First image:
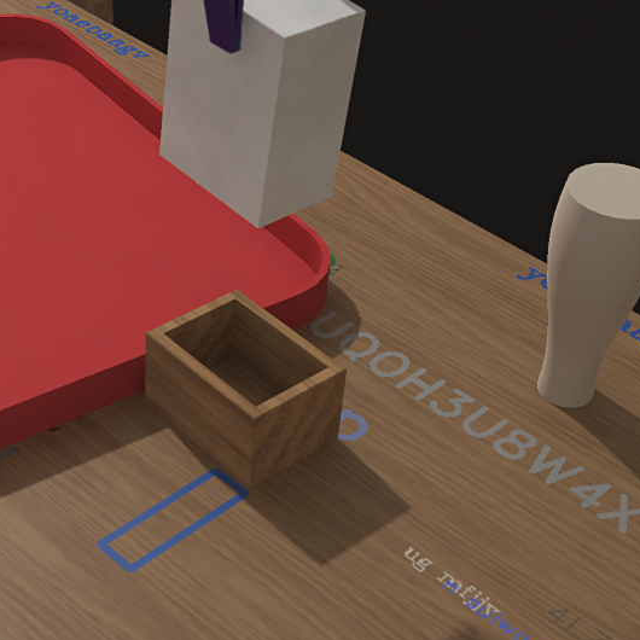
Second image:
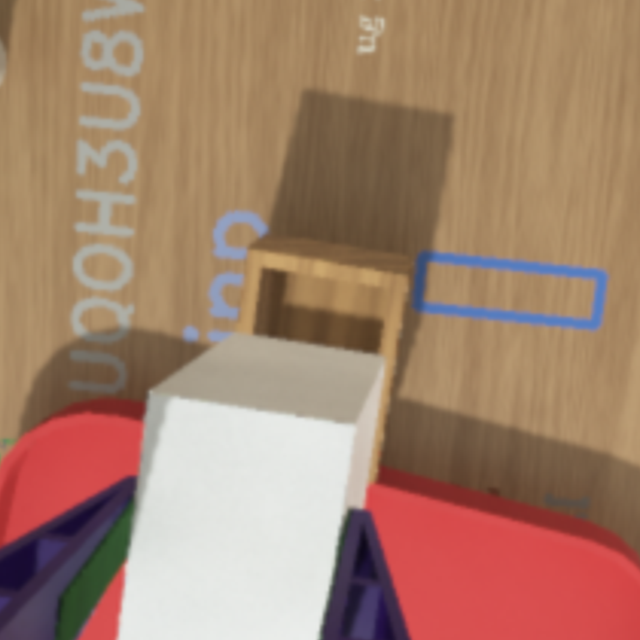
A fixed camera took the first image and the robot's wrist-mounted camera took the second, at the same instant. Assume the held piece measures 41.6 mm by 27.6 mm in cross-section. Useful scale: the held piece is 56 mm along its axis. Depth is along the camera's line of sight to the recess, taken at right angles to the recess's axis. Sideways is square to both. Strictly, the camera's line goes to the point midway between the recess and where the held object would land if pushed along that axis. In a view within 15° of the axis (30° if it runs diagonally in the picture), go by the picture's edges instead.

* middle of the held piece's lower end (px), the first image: (244, 175)
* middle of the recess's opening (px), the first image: (245, 350)
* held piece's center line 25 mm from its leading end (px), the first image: (255, 96)
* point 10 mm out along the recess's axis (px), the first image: (246, 324)
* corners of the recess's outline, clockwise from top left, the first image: (163, 333), (235, 298), (328, 367), (255, 406)
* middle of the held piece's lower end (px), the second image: (294, 455)
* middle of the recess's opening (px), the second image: (312, 368)
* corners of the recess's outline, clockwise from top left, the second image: (261, 266), (389, 288), (361, 466), (236, 446)
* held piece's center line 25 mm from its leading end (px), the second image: (271, 494)
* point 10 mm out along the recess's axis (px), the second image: (307, 378)
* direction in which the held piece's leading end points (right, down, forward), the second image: [0.00, -0.15, 0.99]
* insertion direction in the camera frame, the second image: [-0.01, -0.21, 0.98]
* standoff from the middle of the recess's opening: 65 mm
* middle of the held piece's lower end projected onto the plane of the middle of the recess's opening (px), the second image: (331, 371)
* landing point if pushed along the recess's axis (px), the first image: (234, 355)
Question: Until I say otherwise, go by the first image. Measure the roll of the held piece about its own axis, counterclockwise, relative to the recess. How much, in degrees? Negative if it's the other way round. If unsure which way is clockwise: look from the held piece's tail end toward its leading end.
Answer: 0.6
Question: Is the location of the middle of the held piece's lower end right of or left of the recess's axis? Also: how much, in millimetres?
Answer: 3 mm left
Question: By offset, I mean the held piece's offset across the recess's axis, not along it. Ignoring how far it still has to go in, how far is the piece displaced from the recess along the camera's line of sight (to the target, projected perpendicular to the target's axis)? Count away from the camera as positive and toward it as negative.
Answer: -3 mm
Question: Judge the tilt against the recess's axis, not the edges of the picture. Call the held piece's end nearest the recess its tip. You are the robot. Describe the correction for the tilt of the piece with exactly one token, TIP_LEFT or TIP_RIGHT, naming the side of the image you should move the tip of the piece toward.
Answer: TIP_RIGHT
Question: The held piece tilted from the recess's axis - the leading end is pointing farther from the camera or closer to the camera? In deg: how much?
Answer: 1.5° farther
